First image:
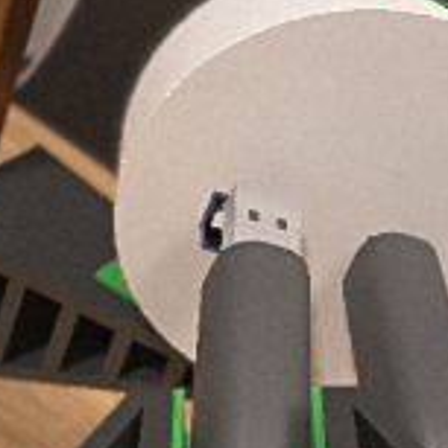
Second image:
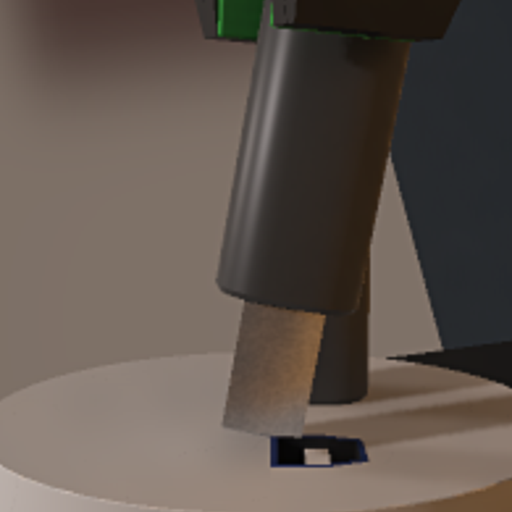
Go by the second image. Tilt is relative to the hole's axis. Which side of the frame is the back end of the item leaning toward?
Right
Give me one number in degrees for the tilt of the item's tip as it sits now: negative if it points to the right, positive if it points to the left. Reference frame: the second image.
+10.3°
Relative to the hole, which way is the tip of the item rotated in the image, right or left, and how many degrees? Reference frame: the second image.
Left, 10.3 degrees
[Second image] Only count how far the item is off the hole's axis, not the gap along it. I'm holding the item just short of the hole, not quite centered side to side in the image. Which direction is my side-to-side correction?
Rightward.
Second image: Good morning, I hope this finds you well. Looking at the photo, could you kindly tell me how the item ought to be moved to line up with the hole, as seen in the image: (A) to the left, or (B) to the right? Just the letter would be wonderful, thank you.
B
